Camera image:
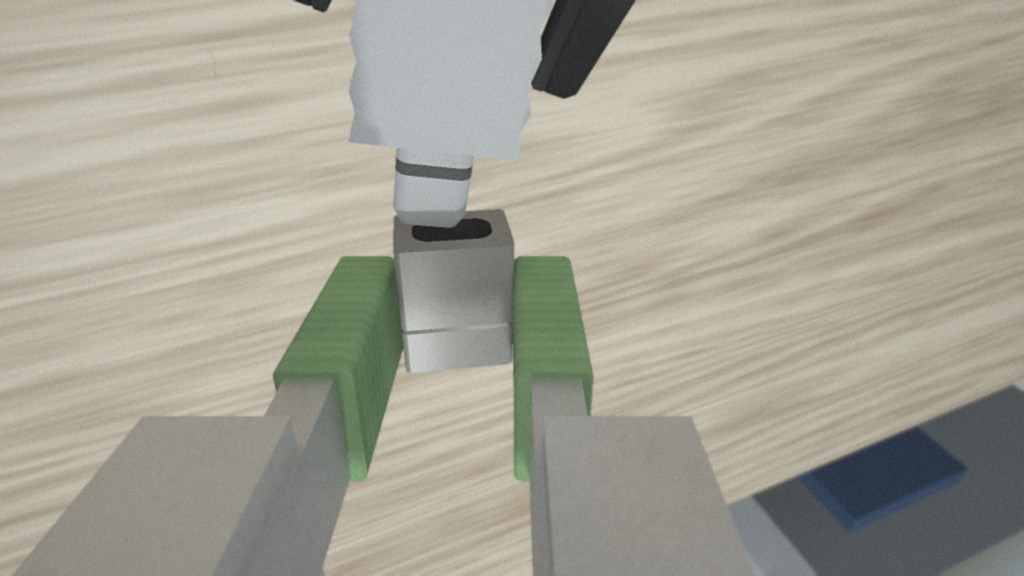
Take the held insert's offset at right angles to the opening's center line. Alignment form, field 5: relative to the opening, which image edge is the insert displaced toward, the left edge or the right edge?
Left edge

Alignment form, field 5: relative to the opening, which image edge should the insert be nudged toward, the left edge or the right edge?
Right edge

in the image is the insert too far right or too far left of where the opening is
too far left

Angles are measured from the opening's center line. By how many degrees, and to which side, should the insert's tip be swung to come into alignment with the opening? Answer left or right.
8 degrees, right

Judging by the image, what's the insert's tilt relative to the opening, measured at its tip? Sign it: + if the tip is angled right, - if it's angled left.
-8°

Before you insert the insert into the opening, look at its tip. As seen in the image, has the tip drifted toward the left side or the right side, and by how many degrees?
The left side, 8 degrees

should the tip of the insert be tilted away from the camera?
no

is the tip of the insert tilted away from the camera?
yes

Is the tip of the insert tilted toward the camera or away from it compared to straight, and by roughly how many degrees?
Away from the camera, 7°

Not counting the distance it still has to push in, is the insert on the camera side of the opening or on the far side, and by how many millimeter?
On the far side, 2.0 mm.

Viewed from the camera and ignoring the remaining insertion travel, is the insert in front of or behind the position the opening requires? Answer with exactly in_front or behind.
behind
